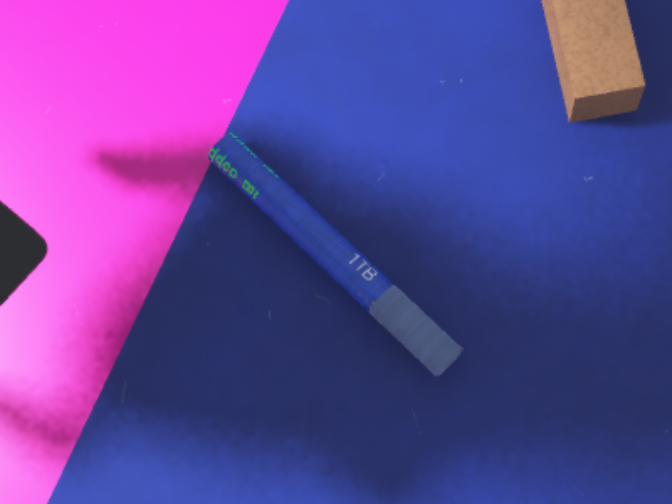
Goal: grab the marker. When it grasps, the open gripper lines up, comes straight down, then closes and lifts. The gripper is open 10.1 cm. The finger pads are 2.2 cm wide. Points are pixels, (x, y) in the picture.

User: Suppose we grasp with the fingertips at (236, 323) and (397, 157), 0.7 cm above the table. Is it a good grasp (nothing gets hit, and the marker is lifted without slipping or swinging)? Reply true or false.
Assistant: true
